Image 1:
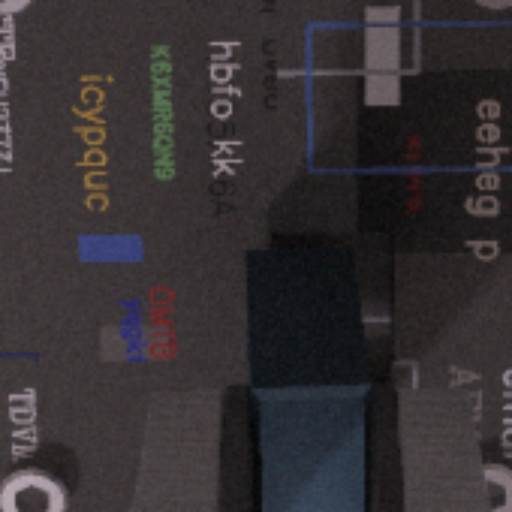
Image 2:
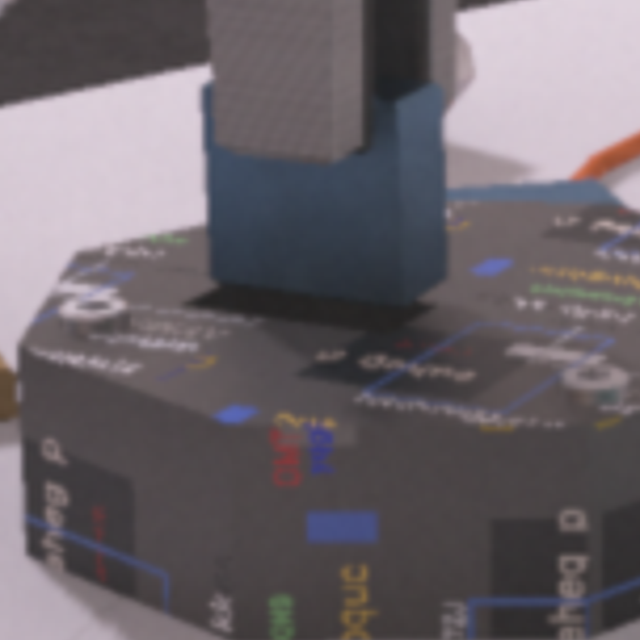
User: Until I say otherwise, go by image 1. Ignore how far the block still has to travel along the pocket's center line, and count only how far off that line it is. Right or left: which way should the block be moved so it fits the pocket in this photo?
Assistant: right

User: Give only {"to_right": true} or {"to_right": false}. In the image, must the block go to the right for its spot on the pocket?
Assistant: {"to_right": true}

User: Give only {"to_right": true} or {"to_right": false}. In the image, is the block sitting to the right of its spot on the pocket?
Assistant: {"to_right": false}

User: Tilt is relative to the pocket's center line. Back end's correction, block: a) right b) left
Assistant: b

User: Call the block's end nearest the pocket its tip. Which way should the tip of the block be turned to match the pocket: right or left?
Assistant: Right

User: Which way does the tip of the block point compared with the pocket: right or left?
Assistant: Left
